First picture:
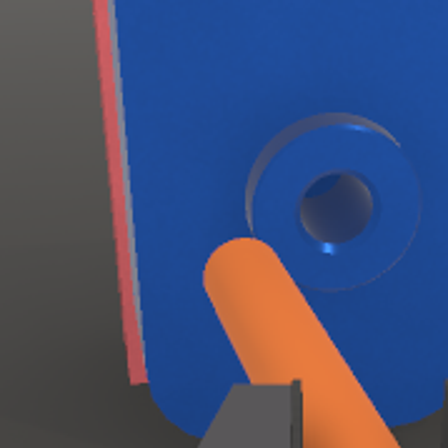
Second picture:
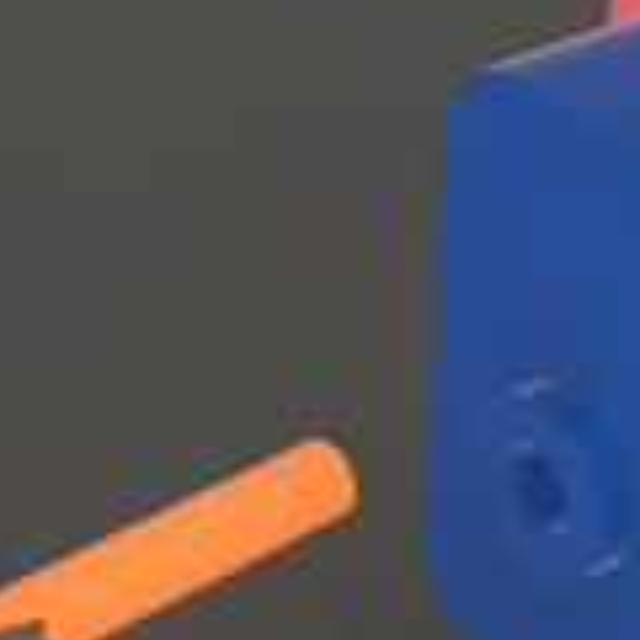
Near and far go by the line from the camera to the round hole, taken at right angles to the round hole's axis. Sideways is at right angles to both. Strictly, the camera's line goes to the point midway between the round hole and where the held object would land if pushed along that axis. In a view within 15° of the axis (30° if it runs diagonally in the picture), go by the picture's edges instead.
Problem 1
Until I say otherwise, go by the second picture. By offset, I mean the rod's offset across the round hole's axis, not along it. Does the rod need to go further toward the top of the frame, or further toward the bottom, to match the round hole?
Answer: Further toward the bottom
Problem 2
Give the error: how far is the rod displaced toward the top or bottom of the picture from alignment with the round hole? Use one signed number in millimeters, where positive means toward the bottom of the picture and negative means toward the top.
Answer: -9.9 mm
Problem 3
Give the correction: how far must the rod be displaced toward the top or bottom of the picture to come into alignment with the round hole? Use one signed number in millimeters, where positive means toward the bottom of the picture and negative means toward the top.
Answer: +9.9 mm
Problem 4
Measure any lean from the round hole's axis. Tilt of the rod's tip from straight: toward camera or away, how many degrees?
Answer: Away, 3°
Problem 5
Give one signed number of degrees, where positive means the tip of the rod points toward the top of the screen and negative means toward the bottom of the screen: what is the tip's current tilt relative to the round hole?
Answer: 3
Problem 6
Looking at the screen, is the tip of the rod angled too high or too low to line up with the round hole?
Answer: Too high
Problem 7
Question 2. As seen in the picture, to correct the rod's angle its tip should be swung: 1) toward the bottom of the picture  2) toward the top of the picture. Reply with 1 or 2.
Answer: 1
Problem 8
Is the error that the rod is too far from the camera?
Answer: Yes
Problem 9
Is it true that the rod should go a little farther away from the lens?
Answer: No
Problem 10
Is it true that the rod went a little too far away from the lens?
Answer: Yes
